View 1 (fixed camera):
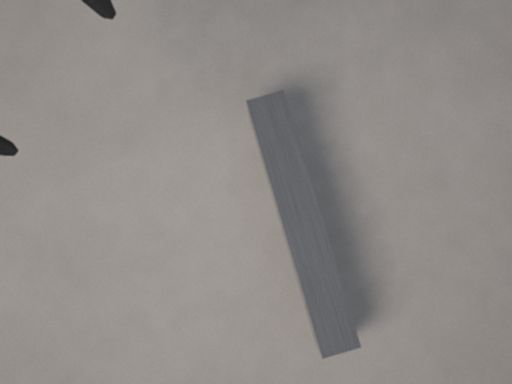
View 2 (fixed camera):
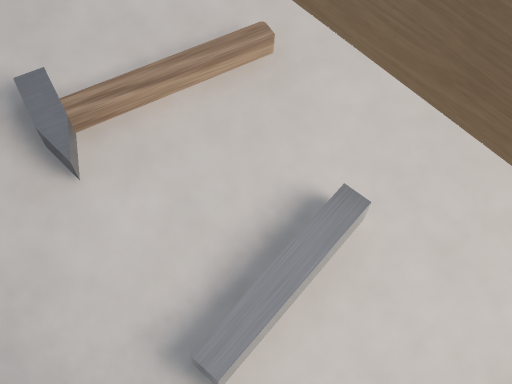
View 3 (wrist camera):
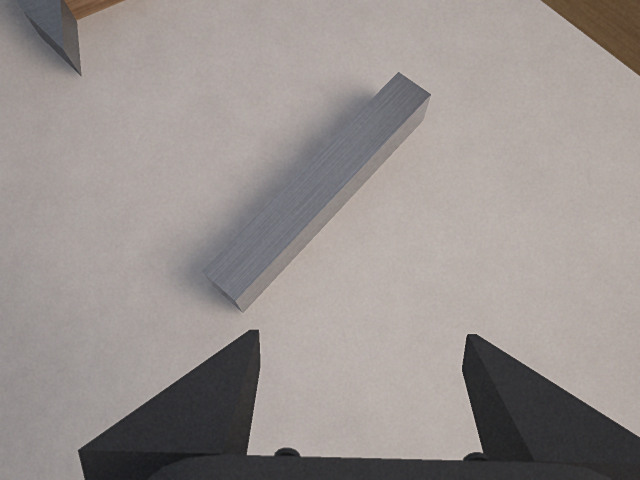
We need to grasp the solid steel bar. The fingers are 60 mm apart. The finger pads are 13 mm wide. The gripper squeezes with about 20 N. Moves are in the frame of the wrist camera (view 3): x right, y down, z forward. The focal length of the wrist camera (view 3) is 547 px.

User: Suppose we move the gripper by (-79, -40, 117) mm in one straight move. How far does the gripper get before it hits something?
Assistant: All the way

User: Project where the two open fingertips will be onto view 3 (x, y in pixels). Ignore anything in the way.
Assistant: (129, 223) and (247, 225)

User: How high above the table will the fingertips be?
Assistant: 48 mm

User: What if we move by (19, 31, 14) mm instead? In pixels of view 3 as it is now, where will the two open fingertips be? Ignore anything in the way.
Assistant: (325, 437) and (513, 441)

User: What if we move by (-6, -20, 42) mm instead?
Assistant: (255, 271) and (417, 274)

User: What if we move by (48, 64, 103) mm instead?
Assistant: (383, 436) and (507, 439)

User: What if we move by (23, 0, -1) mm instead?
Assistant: (337, 349) and (543, 353)
